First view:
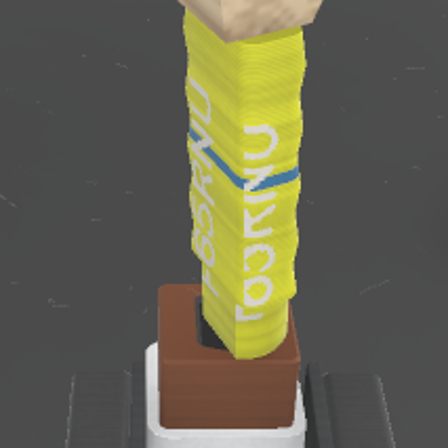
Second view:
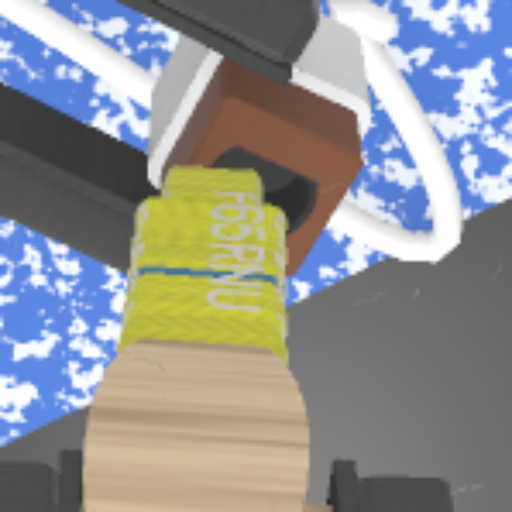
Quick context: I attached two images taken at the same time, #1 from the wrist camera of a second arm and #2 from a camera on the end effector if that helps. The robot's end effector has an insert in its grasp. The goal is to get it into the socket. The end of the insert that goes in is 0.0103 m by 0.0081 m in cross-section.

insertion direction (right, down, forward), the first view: [-0.01, 0.78, 0.62]
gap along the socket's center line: 1.8 mm
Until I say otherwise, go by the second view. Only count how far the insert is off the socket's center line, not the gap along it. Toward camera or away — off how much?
1.0 mm toward the camera.
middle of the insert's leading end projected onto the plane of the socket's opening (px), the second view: [212, 184]
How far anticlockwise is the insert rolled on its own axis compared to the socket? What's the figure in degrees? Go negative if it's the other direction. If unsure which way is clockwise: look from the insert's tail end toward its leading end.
23
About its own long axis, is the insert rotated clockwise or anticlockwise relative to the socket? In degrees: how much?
anticlockwise, 23 deg
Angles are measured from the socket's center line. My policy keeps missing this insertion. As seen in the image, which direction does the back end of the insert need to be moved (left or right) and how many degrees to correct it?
Right, 2 degrees
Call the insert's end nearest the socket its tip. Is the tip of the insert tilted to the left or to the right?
The tip is tilted to the right.
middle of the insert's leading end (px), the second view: [212, 193]
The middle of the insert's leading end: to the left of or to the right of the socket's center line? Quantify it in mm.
left, 4.8 mm
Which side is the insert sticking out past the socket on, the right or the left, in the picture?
left
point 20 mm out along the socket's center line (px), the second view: [264, 297]
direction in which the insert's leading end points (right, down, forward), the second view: [0.07, -0.55, 0.83]
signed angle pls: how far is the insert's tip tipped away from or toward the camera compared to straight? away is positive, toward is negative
+4°
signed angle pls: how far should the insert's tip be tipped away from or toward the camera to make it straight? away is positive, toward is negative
-4°
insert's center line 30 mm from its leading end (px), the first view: [242, 92]
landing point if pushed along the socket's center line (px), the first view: [241, 343]
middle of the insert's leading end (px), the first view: [242, 331]
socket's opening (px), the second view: [260, 192]
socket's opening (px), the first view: [226, 320]
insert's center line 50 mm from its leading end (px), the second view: [194, 462]
